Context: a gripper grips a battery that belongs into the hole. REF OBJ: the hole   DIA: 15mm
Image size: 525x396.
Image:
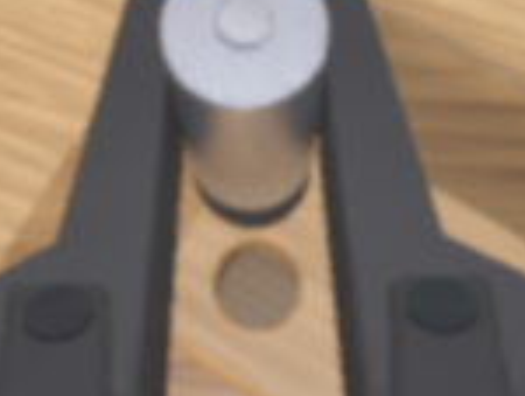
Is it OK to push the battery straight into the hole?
Yes. It's lined up and straight, so guide it straight in.

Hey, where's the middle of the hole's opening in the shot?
(257, 280)

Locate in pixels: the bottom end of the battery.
(252, 168)

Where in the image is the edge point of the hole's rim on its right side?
(299, 280)

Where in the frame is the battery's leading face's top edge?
(251, 109)

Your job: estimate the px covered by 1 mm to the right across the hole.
5.5

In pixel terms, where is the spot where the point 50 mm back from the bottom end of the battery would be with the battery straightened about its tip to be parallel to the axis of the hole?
(244, 25)

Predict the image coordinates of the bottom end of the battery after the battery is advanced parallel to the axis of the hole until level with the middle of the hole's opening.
(257, 280)
